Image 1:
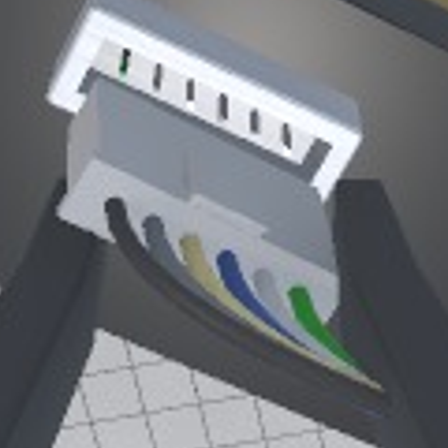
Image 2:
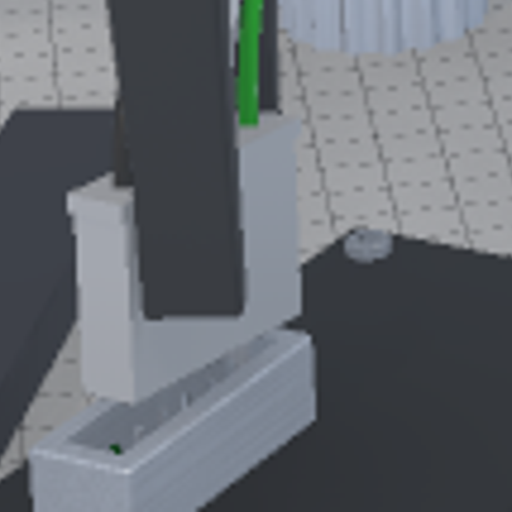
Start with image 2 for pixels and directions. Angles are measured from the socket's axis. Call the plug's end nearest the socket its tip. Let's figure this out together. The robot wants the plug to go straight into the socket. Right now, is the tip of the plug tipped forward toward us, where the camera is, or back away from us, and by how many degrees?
Forward toward us, 4 degrees.
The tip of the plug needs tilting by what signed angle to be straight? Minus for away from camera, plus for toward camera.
-4°
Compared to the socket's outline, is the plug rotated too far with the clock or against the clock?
with
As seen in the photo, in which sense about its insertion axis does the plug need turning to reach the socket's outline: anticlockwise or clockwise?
anticlockwise
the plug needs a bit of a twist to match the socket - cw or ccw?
ccw
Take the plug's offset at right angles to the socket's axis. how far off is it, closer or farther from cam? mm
closer, 1.6 mm
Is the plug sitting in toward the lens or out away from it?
in
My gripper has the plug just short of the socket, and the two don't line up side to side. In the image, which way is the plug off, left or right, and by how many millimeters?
Right, 2.4 mm
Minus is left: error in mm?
2.4 mm
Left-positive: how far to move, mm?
2.4 mm
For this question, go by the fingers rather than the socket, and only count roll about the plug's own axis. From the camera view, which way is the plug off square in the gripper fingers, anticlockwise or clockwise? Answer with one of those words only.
clockwise
